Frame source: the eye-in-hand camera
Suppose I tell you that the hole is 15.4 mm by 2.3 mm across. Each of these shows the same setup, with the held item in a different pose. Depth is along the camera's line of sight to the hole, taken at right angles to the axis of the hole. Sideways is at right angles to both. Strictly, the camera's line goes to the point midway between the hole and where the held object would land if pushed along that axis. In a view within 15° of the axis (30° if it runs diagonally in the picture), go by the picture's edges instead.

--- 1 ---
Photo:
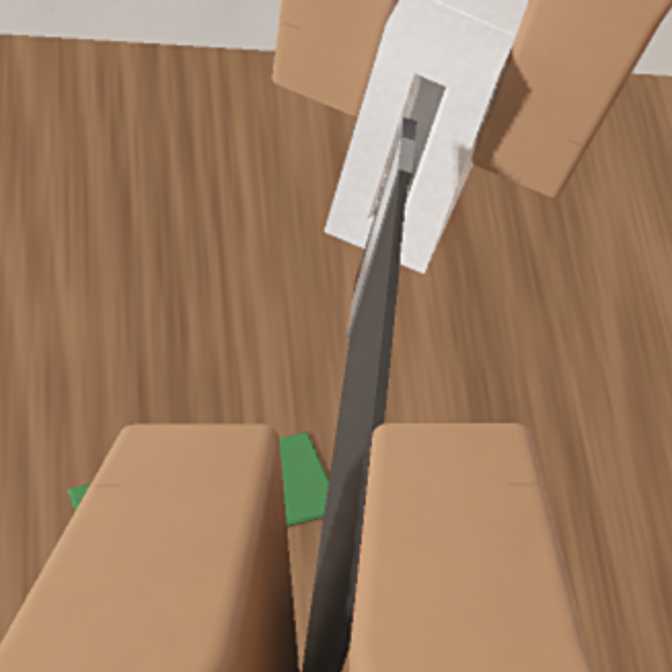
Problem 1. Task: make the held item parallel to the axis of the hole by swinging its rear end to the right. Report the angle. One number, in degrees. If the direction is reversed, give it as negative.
-8

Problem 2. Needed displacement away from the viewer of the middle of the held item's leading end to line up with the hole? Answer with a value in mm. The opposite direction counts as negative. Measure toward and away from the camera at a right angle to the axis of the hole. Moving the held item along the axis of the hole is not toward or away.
+0.2

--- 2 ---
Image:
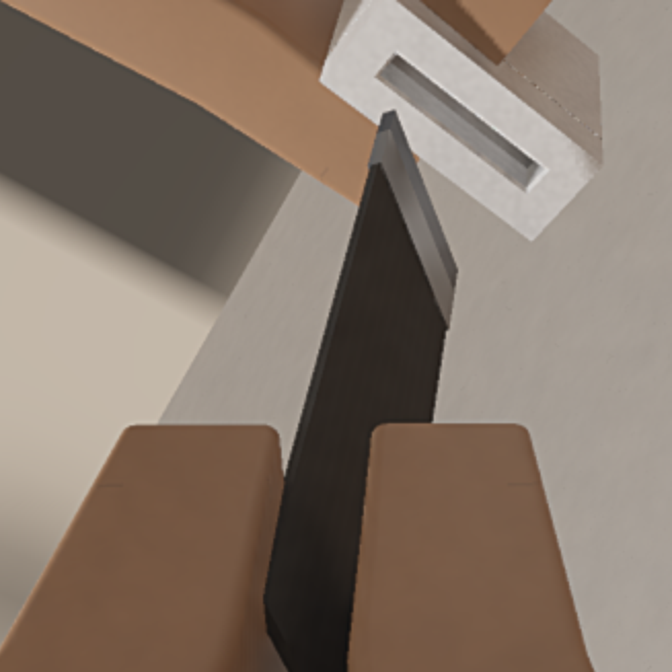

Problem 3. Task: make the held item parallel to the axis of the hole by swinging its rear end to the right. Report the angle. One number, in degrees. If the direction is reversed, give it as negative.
+1

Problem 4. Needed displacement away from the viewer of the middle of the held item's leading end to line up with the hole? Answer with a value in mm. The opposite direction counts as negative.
-2.2

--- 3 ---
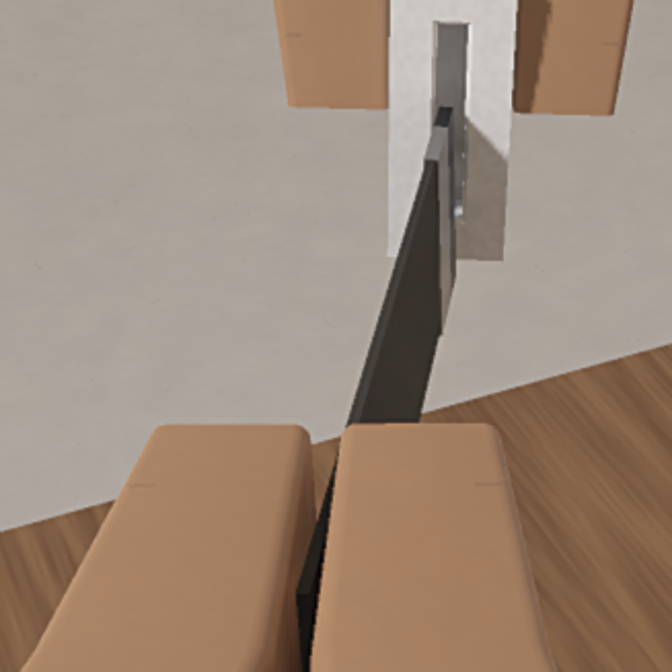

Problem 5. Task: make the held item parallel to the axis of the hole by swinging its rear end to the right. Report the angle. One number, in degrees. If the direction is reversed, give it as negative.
+5

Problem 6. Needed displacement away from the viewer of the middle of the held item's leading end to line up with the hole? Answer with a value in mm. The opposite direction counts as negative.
-5.4

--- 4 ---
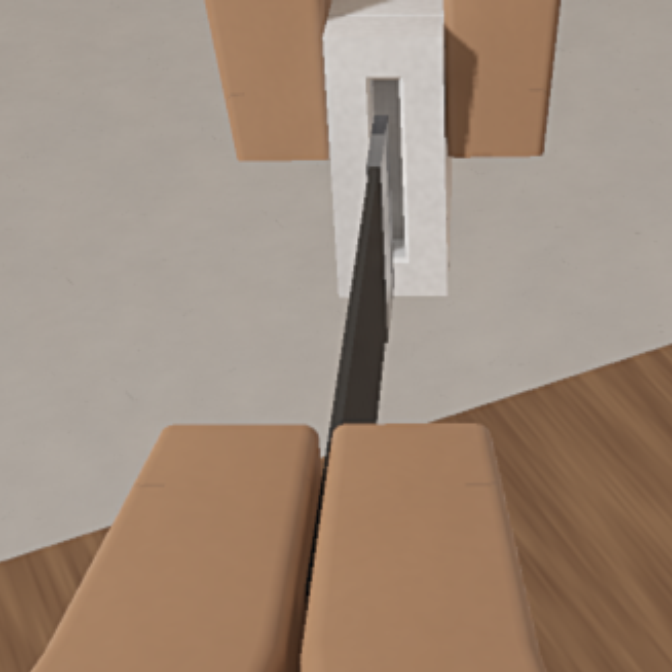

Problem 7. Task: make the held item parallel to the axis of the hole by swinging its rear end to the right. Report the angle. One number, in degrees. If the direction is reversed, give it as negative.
0

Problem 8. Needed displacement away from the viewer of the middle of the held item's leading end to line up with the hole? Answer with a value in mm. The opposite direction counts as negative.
0.0

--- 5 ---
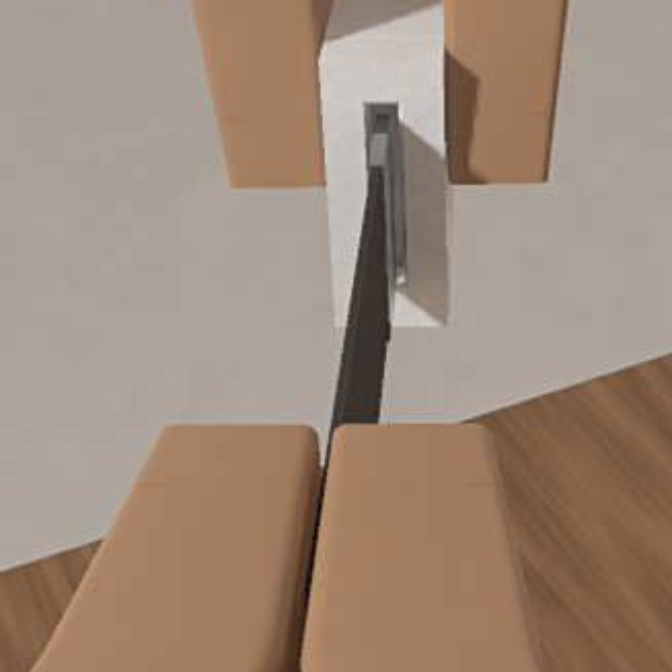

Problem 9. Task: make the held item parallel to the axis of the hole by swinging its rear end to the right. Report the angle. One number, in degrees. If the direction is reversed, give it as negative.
0

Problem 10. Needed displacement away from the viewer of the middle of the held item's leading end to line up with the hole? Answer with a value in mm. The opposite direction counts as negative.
+0.1

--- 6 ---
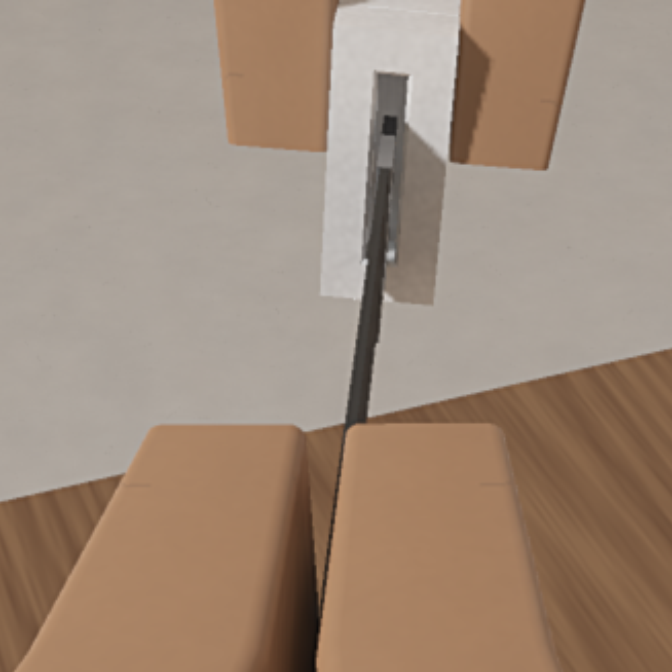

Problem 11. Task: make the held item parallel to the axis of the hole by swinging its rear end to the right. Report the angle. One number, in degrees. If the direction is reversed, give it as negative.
0

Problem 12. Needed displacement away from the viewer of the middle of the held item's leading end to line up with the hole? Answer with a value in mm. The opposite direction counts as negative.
-2.3
